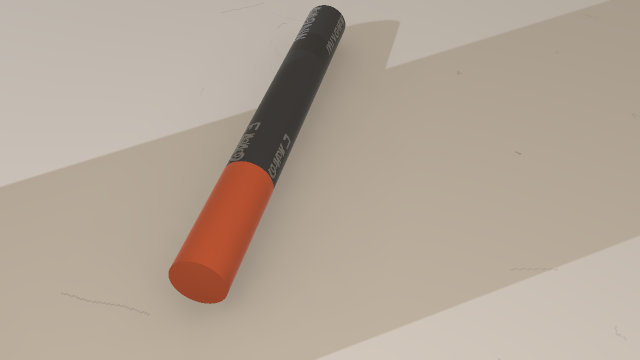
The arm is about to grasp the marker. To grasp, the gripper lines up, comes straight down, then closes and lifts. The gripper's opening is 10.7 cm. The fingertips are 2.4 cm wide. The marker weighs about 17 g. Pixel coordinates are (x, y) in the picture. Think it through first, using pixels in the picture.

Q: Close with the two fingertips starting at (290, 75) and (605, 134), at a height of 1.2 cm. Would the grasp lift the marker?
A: Way in: a finger hits the marker at (300, 50).
Answer: No
